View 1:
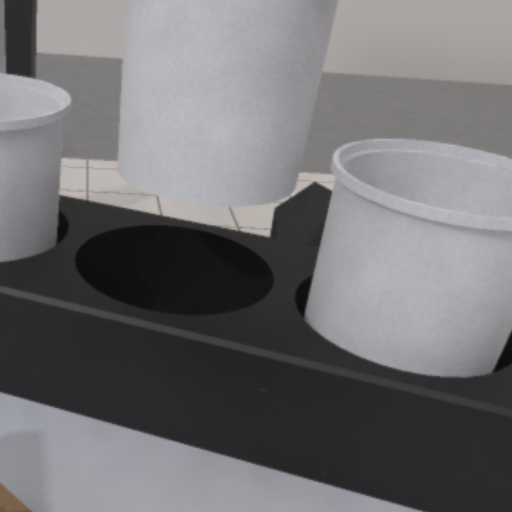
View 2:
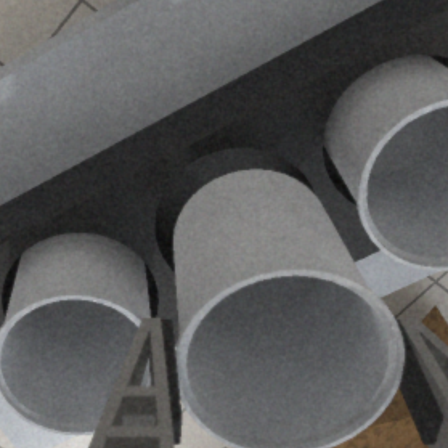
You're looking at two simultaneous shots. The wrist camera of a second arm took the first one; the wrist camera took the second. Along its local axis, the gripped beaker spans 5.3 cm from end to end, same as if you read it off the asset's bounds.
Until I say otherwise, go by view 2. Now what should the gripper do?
Shift the gripped beaker 5.9 mm further from the camera. Then guide it straight in.
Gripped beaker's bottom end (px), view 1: x=205, y=174
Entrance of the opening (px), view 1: x=173, y=265
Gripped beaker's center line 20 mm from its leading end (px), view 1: x=218, y=82
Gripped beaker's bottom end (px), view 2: x=250, y=240
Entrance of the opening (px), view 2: x=236, y=224
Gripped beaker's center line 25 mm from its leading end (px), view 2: x=266, y=292
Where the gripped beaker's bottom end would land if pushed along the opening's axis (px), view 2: x=239, y=204
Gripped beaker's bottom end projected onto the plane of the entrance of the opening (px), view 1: x=193, y=259
